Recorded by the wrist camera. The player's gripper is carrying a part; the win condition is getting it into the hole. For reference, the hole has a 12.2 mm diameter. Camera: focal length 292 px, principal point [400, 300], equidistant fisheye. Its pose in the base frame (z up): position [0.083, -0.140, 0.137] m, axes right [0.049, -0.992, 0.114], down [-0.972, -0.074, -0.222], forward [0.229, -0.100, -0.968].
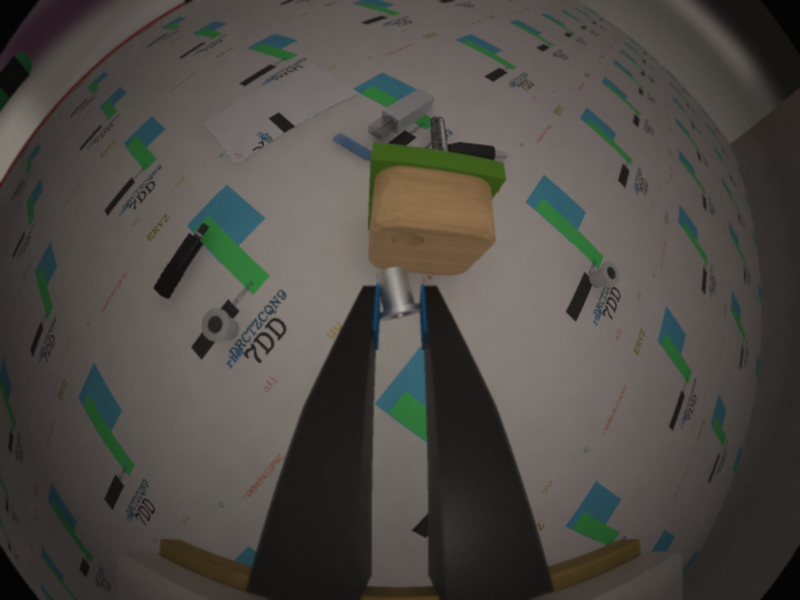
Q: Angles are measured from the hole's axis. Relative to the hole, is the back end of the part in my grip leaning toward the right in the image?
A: Yes

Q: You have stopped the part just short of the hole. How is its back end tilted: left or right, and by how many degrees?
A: Right, 17°

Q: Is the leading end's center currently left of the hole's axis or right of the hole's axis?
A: left

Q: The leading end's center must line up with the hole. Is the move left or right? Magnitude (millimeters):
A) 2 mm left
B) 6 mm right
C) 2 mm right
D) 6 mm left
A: B

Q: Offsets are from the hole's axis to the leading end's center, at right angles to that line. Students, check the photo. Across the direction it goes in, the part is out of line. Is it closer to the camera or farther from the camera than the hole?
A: Farther

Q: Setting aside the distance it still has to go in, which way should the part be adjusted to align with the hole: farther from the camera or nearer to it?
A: Nearer

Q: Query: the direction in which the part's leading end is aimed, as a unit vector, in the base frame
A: [0.96, 0.29, 0.00]

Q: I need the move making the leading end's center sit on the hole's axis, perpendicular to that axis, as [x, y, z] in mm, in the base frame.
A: [0.0, -5.3, 4.1]

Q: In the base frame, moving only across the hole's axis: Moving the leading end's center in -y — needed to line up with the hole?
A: yes

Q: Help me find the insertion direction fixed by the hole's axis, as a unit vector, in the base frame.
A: [1.00, 0.00, 0.00]

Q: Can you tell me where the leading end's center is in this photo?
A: [390, 272]

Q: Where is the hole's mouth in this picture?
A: [407, 240]

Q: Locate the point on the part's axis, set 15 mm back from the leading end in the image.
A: [400, 311]

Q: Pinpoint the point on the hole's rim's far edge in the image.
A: [406, 246]

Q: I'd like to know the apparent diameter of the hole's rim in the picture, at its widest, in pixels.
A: 32 px

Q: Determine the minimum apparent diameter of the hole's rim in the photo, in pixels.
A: 14 px

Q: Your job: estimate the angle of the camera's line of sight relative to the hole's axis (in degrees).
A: 65 deg

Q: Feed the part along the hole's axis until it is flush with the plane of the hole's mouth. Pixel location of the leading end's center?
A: [392, 243]
